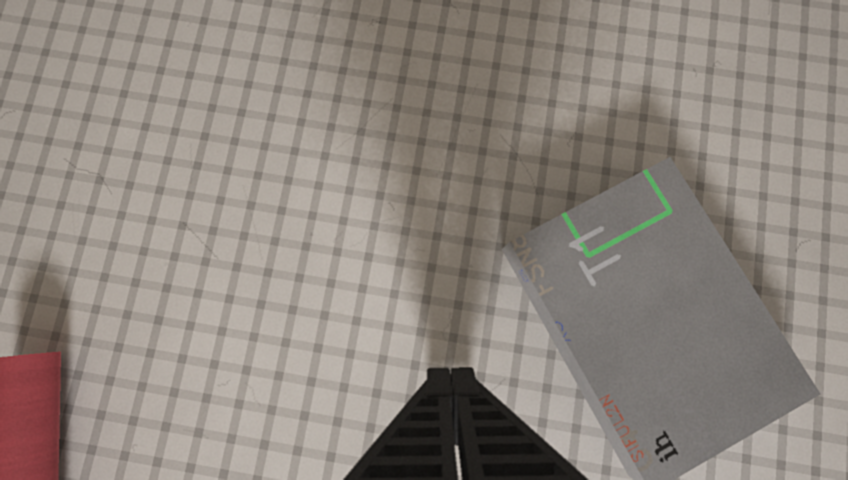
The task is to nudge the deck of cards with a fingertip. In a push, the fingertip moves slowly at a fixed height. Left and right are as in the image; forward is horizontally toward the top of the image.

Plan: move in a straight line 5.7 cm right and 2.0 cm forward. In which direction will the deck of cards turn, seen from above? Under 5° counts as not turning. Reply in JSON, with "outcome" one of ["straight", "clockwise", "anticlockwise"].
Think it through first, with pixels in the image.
The push goes from (450, 391) to (624, 327).
In the image, it goes mostly right.
The center of mass is at (649, 316).
The push's line passes through the center of mass.
Pushing right, through the center of mass, slides it with almost no turn.
Answer: {"outcome": "straight"}

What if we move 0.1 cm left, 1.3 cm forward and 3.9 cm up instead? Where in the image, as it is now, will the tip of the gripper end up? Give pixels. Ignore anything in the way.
(453, 357)

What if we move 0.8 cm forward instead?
(450, 365)

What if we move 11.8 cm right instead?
(820, 391)

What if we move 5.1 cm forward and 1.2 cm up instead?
(450, 227)

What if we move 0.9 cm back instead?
(450, 421)
